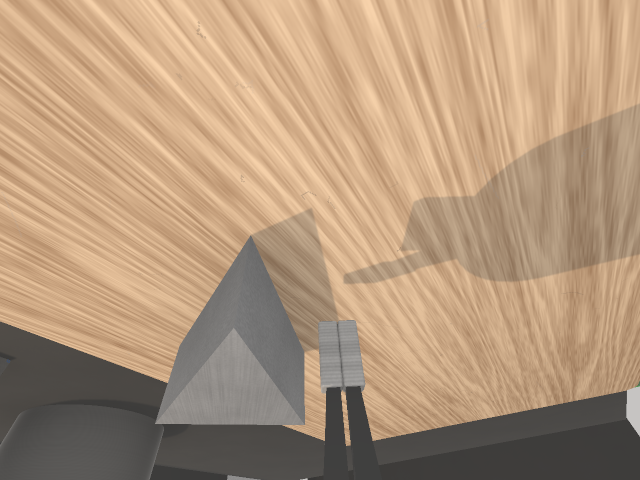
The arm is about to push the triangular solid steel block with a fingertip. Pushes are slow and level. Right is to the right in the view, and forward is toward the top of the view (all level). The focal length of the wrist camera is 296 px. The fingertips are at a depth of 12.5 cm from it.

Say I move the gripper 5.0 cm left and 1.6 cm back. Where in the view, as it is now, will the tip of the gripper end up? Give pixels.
[225, 347]

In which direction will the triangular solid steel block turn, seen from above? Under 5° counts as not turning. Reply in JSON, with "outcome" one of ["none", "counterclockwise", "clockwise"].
{"outcome": "counterclockwise"}

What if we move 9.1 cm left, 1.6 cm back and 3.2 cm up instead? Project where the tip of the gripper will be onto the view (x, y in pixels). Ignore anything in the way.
[97, 435]

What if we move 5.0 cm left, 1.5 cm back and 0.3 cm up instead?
[222, 352]

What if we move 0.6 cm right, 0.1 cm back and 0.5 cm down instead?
[348, 315]
